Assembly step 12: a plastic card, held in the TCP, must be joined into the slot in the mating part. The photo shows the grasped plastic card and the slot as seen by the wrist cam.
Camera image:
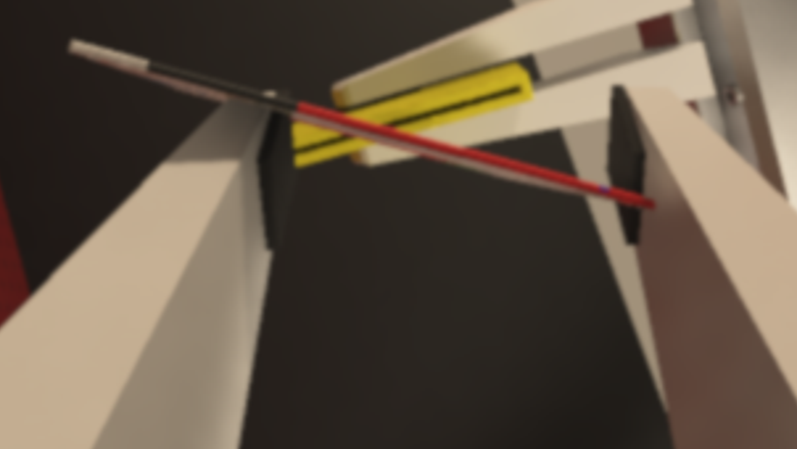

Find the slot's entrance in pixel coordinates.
(370, 130)

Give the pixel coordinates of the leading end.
(346, 132)

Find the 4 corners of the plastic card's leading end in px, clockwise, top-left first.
(192, 87), (496, 170), (495, 175), (190, 92)

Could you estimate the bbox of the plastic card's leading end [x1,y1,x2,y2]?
[190, 87, 496, 175]

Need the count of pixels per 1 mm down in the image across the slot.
5.7

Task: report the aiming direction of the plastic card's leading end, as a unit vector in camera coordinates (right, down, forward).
[-0.12, -0.02, 0.99]

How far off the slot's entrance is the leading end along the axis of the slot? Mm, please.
Unclear when looking along the axis: roughly 3 to 24 mm. A look from the side would settle it.

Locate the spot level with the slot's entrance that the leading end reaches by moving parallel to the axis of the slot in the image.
(354, 123)

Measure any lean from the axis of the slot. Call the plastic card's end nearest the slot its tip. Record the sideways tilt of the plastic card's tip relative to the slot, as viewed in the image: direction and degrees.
Left, 7°

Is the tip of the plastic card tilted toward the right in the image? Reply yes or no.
no

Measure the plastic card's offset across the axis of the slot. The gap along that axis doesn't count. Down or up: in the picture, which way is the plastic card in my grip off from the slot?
up

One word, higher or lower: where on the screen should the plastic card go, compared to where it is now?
lower

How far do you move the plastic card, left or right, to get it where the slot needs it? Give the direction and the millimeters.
2.9 mm right

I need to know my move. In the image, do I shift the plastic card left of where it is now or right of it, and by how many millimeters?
Right of it, 2.9 mm

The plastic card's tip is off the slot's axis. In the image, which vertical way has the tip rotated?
Down

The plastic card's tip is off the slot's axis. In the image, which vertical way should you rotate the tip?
Up

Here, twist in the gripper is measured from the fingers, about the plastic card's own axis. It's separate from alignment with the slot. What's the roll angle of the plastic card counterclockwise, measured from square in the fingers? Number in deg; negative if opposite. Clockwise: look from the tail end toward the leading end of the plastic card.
-16

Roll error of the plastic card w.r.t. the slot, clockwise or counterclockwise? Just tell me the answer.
Clockwise

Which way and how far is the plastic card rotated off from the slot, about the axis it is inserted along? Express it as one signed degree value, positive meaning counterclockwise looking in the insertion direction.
-31°
